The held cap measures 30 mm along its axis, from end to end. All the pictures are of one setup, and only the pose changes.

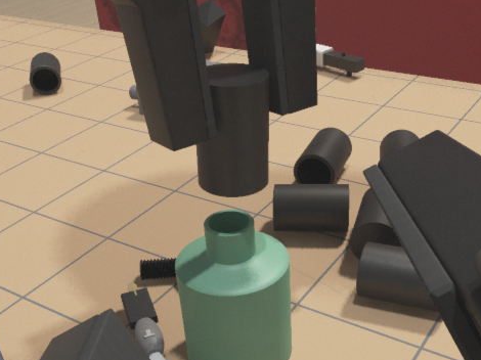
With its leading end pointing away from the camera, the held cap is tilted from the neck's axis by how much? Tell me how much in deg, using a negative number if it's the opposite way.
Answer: -1.7
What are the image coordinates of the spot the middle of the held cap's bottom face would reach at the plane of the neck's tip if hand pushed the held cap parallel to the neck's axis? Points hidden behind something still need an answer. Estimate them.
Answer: (236, 218)
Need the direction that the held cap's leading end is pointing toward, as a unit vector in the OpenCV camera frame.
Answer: [0.01, 0.85, 0.53]

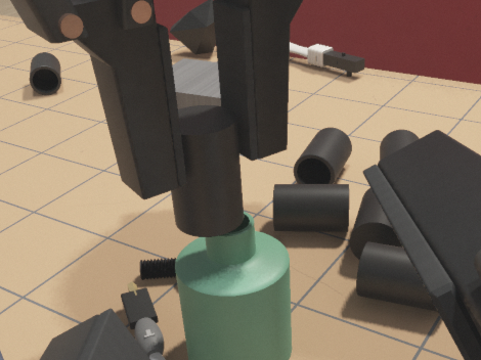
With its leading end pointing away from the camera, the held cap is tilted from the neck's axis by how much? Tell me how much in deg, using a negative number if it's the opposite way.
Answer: 0.0
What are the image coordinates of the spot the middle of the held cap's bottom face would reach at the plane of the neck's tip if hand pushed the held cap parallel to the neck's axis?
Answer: (210, 224)
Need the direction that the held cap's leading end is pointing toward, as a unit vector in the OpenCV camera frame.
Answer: [0.05, 0.83, 0.56]

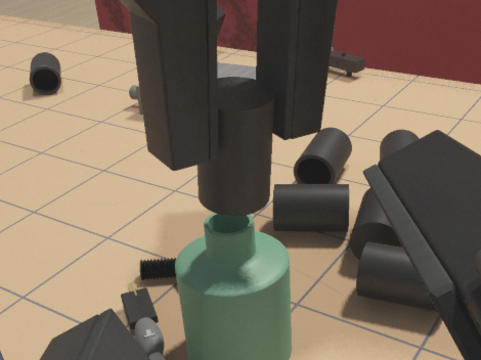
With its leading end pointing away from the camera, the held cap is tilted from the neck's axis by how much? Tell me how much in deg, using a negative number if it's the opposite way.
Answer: 4.2
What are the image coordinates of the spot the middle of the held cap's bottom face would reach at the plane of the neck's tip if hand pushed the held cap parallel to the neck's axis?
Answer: (236, 228)
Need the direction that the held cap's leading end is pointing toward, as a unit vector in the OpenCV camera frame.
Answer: [-0.03, 0.79, 0.61]

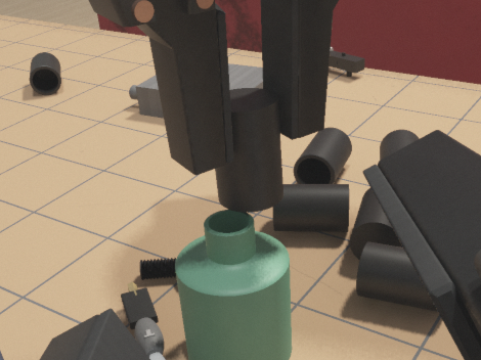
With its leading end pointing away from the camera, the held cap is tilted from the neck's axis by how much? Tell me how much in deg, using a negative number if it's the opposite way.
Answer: -2.1
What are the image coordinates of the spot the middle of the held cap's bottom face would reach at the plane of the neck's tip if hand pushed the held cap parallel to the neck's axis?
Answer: (251, 201)
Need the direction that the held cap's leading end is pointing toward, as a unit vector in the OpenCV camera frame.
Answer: [0.07, 0.85, 0.52]
